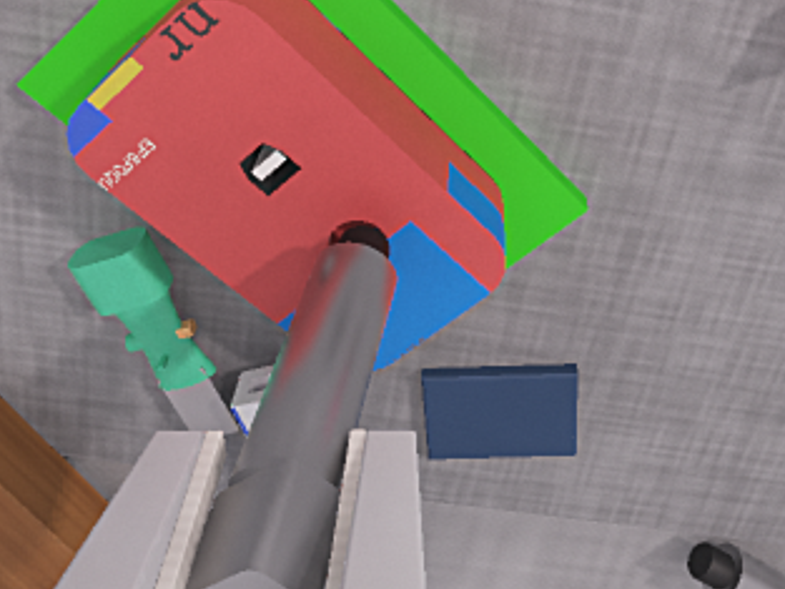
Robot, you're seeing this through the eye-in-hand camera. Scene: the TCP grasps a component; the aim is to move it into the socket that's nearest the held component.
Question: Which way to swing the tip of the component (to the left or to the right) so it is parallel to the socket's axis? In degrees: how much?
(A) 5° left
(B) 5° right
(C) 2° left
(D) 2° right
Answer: A
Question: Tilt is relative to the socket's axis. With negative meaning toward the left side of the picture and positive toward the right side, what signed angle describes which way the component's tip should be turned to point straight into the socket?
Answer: -5°
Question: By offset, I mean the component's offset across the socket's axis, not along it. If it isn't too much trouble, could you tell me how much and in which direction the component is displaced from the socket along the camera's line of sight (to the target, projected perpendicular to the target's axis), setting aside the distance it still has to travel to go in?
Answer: 2 mm toward the camera
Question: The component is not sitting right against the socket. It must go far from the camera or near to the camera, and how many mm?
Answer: Far from the camera, by 2 mm.
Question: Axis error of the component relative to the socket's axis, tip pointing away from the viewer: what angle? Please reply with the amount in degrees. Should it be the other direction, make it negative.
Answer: -8
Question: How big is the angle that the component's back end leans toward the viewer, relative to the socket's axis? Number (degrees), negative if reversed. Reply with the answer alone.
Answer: -8
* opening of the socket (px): [358, 246]
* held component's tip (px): [365, 244]
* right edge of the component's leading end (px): [389, 250]
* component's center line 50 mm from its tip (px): [283, 492]
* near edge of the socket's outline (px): [363, 222]
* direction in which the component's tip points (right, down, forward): [0.11, -0.56, 0.82]
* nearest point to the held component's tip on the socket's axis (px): [357, 252]
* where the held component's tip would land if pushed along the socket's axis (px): [366, 238]
